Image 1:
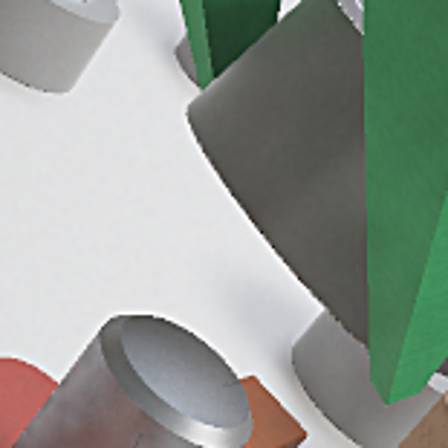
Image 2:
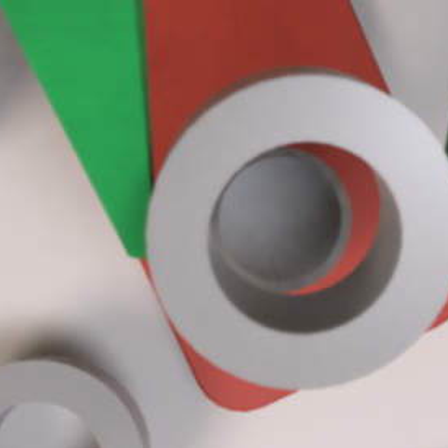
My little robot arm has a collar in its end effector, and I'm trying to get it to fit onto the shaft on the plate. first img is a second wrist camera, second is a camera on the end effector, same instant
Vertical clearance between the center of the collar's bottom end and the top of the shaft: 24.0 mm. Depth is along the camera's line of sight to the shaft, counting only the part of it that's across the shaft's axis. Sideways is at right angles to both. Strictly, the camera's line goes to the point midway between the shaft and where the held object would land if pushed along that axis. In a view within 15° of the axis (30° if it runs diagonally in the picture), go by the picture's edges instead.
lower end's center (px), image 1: [295, 237]
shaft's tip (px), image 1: [186, 370]
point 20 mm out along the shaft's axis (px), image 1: [274, 263]
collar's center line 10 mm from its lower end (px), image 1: [356, 185]
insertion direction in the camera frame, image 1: [-0.57, 0.64, 0.51]
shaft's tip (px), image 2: [280, 219]
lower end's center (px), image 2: [294, 211]
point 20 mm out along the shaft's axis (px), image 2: [287, 208]
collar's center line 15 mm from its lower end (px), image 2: [301, 231]
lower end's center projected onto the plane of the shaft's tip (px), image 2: [284, 224]
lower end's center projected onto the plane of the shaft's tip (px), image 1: [188, 367]

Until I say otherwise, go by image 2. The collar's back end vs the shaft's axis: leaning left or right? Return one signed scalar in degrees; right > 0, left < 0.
0

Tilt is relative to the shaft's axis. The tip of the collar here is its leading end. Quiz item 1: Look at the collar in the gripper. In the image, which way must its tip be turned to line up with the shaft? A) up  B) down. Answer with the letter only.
B

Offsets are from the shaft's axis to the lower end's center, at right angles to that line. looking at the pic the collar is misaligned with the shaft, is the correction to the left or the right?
to the left

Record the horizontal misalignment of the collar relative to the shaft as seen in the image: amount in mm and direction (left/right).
1 mm right

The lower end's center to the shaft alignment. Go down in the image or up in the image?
up

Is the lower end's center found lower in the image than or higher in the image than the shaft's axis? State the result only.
lower

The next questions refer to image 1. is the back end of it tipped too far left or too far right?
right

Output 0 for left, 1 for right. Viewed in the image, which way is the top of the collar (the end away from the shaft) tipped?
1
